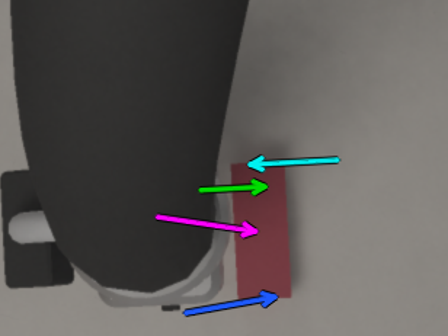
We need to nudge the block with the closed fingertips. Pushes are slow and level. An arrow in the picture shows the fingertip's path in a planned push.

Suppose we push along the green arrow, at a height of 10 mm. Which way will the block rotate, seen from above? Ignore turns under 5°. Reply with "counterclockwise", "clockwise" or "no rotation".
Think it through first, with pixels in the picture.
The push goes from (200, 190) to (265, 186).
In the picture, it goes mostly right.
The center of mass is at (261, 230).
The push's line passes above the center of mass.
Pushing right, above the center of mass, turns it clockwise.
Answer: clockwise
